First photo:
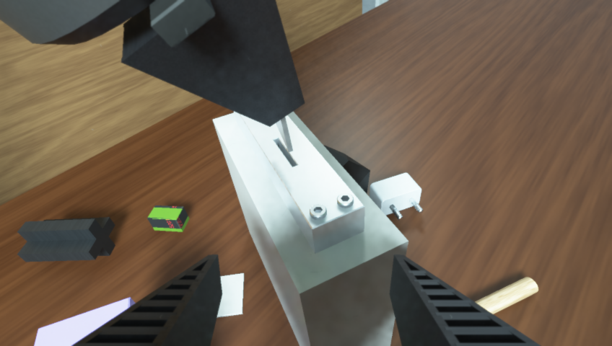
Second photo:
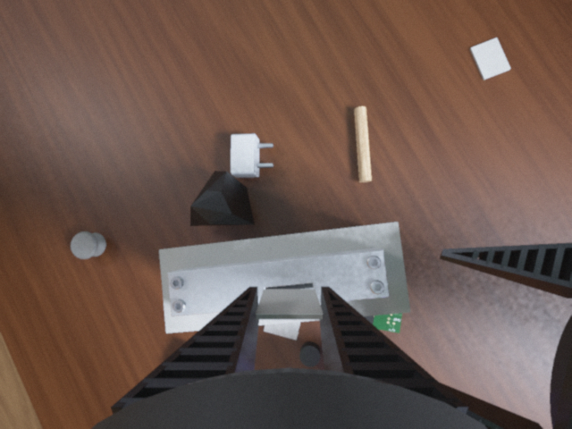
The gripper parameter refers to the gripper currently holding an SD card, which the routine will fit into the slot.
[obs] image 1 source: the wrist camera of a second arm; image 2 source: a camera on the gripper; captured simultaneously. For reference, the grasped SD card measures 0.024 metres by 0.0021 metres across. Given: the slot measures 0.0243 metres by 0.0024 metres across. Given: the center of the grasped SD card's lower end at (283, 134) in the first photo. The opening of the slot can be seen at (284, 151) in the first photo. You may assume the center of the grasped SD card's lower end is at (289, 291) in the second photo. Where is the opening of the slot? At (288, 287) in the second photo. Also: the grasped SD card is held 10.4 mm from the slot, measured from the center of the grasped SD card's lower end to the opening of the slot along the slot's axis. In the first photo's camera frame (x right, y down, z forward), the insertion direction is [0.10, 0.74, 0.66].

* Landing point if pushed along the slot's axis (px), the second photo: (291, 287)
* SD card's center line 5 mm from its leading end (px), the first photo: (281, 126)
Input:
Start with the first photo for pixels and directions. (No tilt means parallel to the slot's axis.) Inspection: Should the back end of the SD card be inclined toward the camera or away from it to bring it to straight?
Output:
The back end should be inclined 7° away from the camera.
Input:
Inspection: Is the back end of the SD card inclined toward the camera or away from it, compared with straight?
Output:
The back end is inclined 7° toward the camera.
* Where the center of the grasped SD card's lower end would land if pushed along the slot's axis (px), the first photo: (286, 152)
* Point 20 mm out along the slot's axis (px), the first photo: (278, 115)
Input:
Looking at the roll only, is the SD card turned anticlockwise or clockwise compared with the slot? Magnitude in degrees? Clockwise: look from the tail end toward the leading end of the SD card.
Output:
7 deg clockwise
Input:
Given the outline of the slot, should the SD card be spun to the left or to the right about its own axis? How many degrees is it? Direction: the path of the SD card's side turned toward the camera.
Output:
7 deg right
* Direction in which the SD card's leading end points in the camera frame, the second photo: [0.00, -0.03, 1.00]
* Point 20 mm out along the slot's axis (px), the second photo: (283, 296)
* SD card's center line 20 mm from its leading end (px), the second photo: (289, 305)
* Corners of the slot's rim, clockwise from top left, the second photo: (264, 287), (312, 282), (313, 287), (265, 292)
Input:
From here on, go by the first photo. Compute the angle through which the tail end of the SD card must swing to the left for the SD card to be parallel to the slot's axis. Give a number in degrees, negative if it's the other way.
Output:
-3
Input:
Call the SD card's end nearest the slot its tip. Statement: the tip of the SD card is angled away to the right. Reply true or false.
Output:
true
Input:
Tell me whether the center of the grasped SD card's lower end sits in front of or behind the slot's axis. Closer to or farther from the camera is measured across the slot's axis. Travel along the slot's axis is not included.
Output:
In front
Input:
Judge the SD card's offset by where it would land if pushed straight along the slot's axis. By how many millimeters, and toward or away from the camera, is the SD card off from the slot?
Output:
1.3 mm toward the camera.
